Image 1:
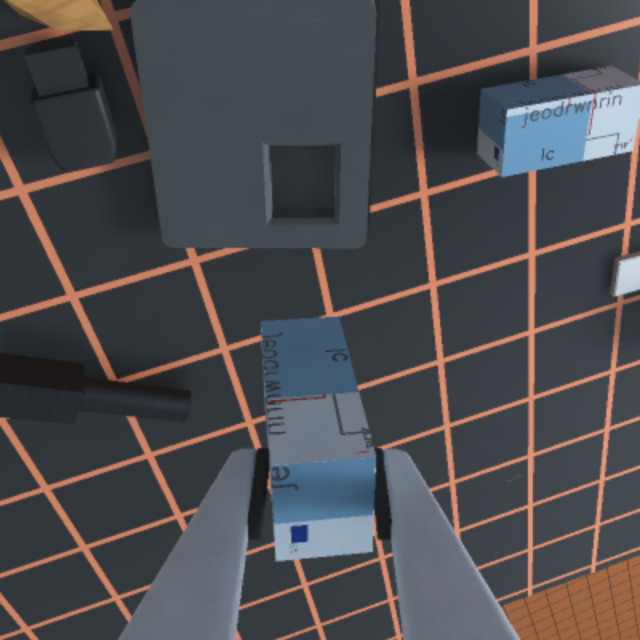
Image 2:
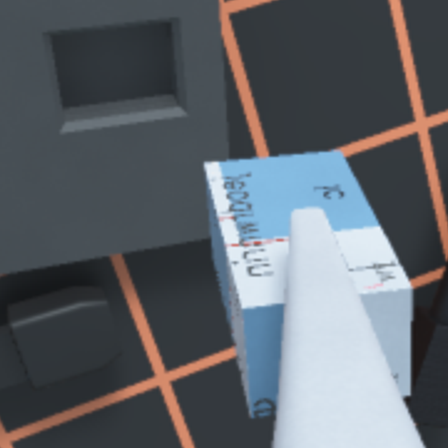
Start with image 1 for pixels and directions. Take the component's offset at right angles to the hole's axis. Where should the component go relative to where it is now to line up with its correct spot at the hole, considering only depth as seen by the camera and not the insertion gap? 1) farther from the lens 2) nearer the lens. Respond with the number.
2

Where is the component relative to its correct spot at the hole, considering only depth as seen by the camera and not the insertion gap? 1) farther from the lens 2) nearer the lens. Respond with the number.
1

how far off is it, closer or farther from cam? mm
farther, 17 mm

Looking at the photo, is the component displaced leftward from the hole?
No

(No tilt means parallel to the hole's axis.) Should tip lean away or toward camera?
toward

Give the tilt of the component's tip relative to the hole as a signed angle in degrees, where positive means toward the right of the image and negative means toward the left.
-6°

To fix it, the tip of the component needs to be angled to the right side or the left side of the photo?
It needs to be angled to the right side.

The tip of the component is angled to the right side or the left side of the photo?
It is angled to the left side.
